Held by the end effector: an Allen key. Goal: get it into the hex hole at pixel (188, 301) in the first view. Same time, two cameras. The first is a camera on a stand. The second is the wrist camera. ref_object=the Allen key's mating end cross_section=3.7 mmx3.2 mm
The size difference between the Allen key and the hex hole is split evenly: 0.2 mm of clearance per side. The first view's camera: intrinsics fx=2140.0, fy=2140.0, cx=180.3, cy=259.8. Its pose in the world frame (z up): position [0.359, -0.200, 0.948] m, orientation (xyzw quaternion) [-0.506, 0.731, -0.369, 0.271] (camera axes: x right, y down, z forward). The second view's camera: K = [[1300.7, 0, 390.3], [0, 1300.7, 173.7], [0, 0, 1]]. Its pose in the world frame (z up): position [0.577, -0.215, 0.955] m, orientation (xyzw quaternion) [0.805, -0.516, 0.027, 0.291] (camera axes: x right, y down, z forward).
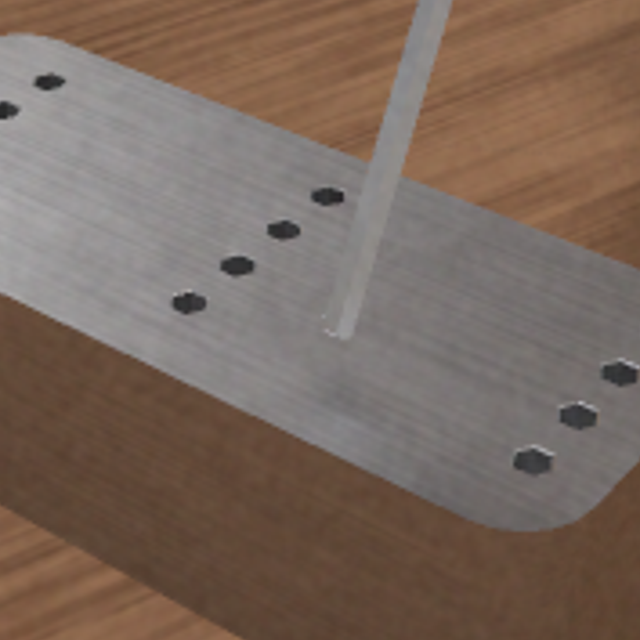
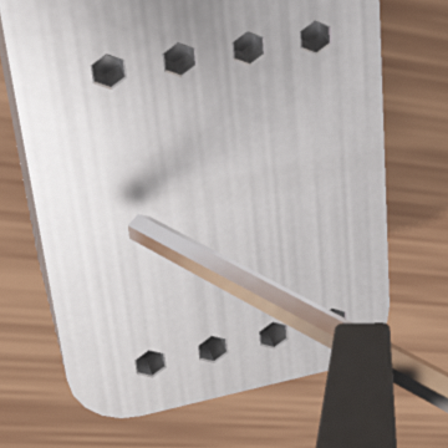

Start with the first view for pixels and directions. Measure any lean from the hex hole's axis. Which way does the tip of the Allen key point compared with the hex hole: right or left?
Left
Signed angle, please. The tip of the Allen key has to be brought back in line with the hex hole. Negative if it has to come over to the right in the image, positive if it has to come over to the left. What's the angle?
-16°
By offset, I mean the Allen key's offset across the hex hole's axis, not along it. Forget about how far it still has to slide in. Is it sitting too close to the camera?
Yes
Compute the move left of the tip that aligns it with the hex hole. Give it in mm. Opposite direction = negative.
+15.4
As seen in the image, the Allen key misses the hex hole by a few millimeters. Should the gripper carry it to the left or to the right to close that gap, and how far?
To the left, 15.4 mm
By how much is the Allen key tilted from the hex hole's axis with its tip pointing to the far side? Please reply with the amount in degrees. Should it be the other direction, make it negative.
-22
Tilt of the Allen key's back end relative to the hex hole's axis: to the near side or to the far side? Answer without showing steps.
far side
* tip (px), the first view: (336, 332)
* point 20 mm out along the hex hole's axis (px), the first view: (184, 144)
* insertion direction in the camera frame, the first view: [0.02, 0.81, 0.58]
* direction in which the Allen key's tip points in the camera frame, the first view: [-0.26, 0.94, 0.23]
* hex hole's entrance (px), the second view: (108, 71)
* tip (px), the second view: (138, 226)
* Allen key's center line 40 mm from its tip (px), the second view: (374, 353)
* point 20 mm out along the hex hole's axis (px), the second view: (140, 142)
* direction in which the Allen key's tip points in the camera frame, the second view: [-0.73, -0.30, 0.61]
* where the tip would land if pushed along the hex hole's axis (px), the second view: (131, 210)
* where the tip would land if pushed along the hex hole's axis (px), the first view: (335, 366)
